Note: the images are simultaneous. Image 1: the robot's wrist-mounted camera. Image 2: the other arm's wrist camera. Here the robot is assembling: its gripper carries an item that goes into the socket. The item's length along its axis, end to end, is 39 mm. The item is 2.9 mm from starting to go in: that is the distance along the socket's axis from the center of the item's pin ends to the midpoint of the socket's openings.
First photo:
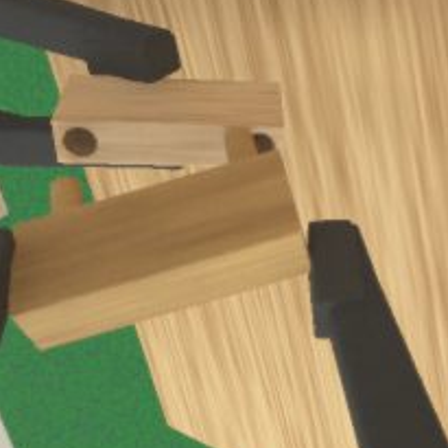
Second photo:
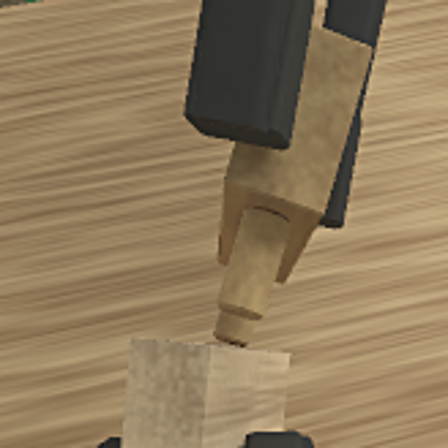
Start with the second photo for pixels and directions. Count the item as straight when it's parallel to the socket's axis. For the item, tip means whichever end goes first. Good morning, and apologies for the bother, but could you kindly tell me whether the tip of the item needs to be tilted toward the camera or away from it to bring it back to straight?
Away
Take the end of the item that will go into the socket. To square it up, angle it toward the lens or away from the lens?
Away from the lens
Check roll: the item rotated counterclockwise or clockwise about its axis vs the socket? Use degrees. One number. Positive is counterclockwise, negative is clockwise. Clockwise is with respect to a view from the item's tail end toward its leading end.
16
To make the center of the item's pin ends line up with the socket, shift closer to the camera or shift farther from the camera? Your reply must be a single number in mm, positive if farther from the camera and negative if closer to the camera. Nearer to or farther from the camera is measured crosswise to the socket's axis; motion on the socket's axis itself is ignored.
5
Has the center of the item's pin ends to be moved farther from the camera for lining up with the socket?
Yes
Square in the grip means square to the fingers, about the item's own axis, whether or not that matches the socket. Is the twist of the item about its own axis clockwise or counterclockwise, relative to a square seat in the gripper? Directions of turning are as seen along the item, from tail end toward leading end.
Counterclockwise
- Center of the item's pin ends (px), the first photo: (152, 160)
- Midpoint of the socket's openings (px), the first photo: (171, 145)
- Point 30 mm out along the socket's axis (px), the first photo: (160, 224)
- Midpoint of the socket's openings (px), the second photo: (224, 346)
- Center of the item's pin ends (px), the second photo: (233, 330)
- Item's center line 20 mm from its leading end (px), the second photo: (268, 215)
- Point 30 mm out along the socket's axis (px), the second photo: (241, 167)
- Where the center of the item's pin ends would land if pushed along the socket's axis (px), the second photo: (232, 347)
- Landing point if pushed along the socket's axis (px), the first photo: (153, 153)
